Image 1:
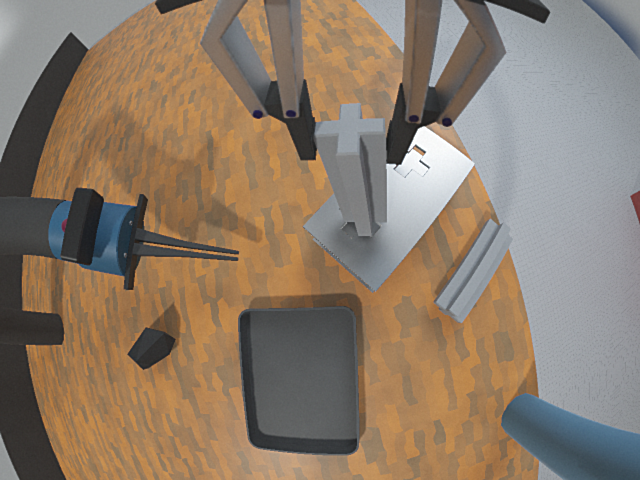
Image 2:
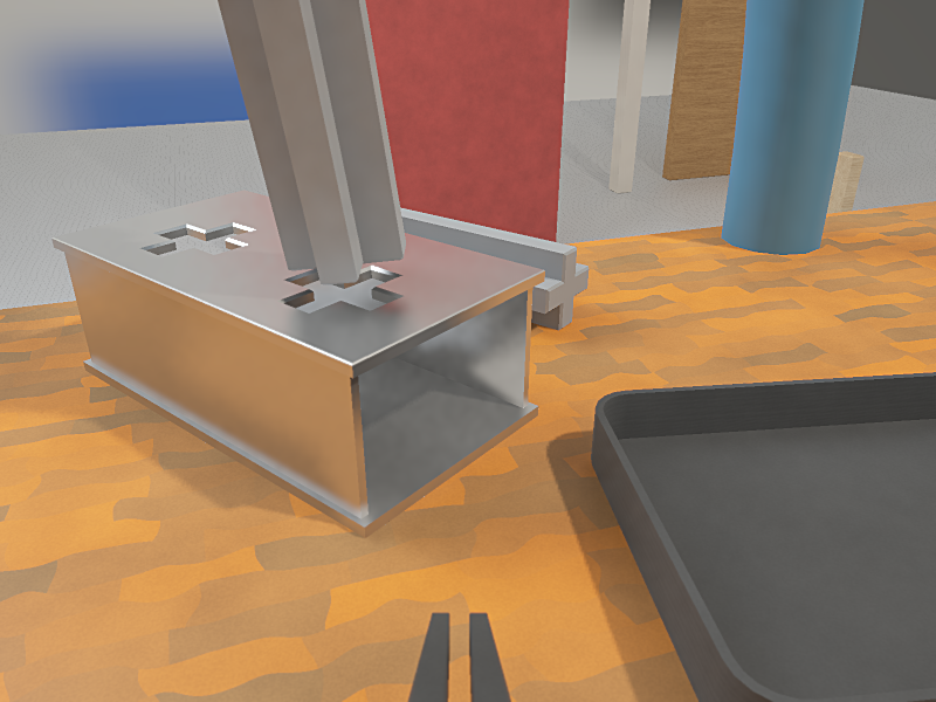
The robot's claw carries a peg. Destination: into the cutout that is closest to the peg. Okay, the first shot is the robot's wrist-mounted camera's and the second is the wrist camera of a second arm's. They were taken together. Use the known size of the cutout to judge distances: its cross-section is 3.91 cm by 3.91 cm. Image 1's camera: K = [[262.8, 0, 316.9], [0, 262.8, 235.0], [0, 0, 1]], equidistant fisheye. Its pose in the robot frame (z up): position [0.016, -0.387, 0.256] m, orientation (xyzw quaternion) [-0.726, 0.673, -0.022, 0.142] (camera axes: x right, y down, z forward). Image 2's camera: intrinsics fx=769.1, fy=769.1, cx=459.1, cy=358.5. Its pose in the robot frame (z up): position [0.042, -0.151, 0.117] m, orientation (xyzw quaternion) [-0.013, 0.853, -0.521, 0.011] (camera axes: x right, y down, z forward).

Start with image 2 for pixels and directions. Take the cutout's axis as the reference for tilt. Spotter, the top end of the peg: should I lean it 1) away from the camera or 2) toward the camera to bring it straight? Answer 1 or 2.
1

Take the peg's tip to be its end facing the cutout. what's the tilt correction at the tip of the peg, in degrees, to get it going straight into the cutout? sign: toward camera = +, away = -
+4°

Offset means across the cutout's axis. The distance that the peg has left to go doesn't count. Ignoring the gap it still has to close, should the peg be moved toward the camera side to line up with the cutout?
Yes

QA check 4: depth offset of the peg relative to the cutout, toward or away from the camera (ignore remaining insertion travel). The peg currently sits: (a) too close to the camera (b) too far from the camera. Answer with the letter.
b
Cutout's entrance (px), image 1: (360, 217)
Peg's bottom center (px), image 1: (365, 216)
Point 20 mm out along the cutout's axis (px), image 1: (360, 210)
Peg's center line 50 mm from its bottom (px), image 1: (361, 188)
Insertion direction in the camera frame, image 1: [0.16, 0.24, 0.96]
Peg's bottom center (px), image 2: (348, 259)
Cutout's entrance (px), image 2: (342, 287)
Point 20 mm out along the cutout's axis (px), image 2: (337, 228)
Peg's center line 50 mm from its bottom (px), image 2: (315, 103)
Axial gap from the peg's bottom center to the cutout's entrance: 7.9 mm
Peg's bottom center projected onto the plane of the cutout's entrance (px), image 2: (350, 281)
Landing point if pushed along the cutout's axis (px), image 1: (365, 219)

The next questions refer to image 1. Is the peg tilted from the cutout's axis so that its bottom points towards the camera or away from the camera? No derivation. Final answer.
Towards

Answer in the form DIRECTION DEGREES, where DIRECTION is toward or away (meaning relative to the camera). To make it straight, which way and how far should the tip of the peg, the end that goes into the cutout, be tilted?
away 7

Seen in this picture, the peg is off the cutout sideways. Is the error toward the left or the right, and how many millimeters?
Toward the right, 5.3 mm

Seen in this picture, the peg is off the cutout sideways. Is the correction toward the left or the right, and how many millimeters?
Toward the left, 5.3 mm

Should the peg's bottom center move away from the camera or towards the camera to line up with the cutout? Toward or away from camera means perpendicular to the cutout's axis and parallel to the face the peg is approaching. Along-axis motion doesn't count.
Away
